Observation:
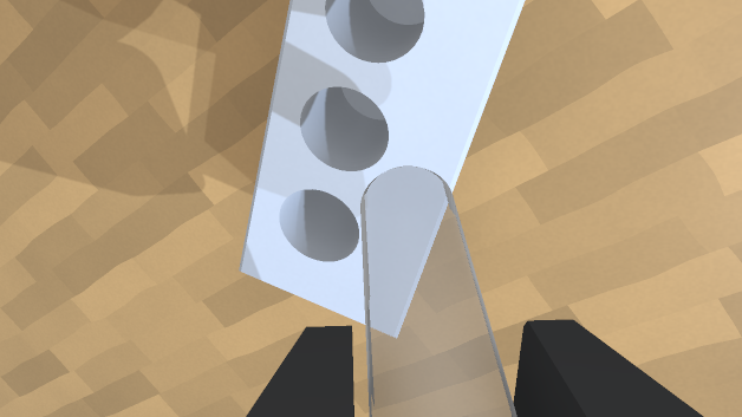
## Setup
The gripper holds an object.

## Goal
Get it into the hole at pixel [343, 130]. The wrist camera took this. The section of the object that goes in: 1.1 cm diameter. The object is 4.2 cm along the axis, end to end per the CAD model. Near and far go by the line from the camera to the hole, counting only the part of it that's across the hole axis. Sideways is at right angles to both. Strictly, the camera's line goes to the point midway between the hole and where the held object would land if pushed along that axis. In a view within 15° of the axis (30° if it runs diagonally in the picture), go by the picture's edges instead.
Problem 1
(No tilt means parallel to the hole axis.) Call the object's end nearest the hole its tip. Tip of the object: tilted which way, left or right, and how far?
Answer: 17° to the left
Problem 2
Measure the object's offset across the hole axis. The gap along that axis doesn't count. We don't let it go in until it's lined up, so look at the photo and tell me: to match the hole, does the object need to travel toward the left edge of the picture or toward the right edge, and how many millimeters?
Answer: Toward the left edge, 11.7 mm
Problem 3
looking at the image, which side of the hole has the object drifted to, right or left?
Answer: right
